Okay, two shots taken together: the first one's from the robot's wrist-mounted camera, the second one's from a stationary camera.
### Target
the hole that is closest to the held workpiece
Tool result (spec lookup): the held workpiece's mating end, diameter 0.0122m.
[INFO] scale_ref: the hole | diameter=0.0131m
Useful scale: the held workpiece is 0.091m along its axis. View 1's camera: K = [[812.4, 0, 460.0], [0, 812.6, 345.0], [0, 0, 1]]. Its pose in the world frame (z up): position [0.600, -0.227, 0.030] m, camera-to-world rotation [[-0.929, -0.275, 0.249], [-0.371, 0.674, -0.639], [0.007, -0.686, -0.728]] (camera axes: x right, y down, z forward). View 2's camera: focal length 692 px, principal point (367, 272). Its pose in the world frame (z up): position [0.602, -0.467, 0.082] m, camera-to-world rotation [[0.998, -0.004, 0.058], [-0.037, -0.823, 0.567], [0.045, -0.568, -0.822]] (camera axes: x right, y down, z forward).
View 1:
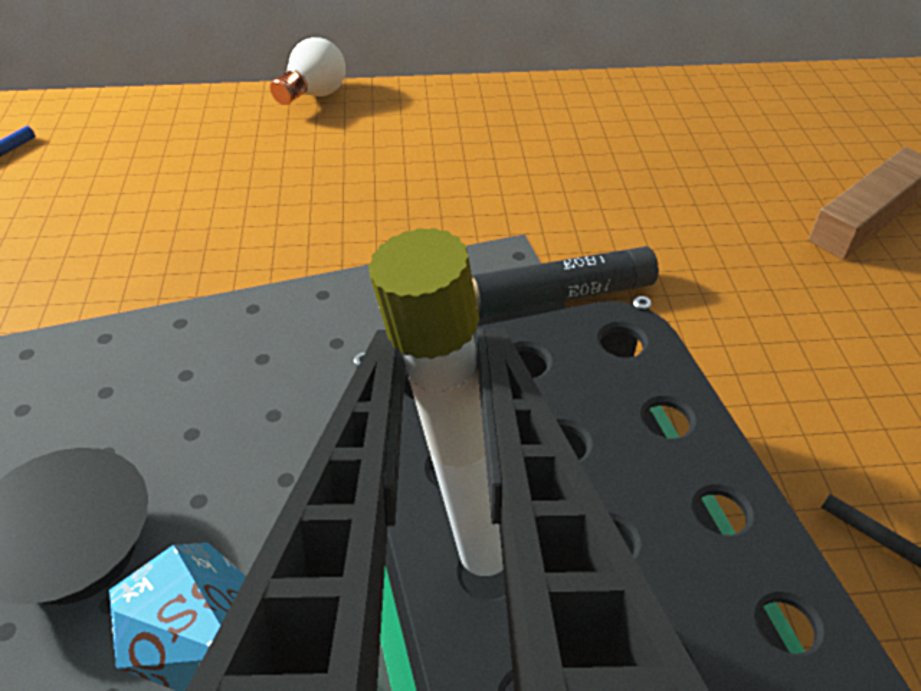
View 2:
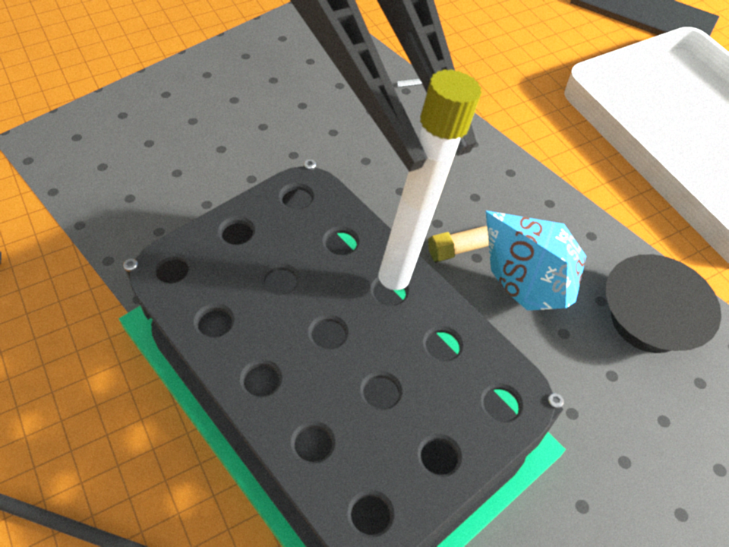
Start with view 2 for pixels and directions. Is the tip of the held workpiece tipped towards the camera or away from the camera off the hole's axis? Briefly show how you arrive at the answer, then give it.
Tip at (393, 278)
50 mm back along its center line: (423, 187)
If it were straight, that would be at (404, 193)
The difference has a component of 9.8 px away from the camera
At about 2.26 px/mm, that's 9.8 / 2.26 = 4.3 mm
Its top leans asin(4.3 / 50) = 5° that way, so its tip points towards the camera
Final answer: towards
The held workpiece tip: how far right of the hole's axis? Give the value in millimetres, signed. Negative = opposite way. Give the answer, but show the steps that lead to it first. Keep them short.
Tip at (393, 278), hole at (389, 289)
Gap along the axis ≈ 7.8 mm
Pushed straight in, it lands at (391, 289)
Its miss has a component of 2.1 px right
Scale that way ≈ 2.51 px/mm
Offset = 2.1 / 2.51 = 0.8 mm
Final answer: 0.8
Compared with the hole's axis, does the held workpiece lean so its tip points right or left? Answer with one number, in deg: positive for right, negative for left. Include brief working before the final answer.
Tip at (393, 278)
50 mm back along its center line: (423, 187)
If it were straight, that would be at (404, 193)
The difference has a component of 17.5 px right
At about 3.02 px/mm, that's 17.5 / 3.02 = 5.8 mm
Its top leans asin(5.8 / 50) = 7° that way, so its tip points left
Final answer: -7
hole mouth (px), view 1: (489, 571)
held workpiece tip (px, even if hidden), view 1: (486, 553)
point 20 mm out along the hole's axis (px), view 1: (492, 527)
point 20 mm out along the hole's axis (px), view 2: (393, 260)
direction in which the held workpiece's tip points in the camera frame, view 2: [-0.17, 0.62, 0.77]
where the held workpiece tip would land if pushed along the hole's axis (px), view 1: (485, 569)
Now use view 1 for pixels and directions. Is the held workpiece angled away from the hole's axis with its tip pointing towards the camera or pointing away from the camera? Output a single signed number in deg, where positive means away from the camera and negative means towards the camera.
1
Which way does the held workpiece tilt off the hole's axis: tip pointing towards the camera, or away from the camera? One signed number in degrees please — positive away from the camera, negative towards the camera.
1
